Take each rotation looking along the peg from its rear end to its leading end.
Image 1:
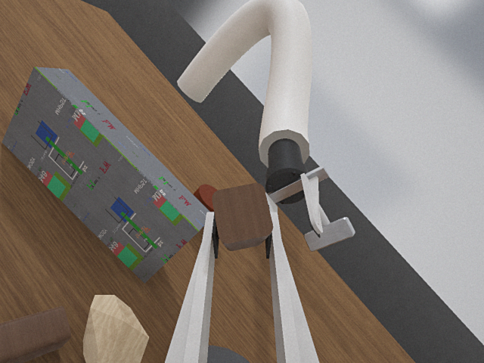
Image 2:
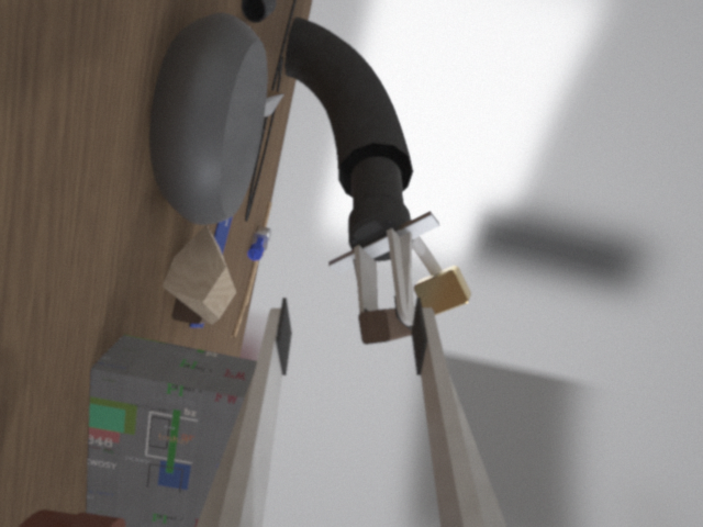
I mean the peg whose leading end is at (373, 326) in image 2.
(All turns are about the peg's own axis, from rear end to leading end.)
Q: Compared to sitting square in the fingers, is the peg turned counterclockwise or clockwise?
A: counterclockwise
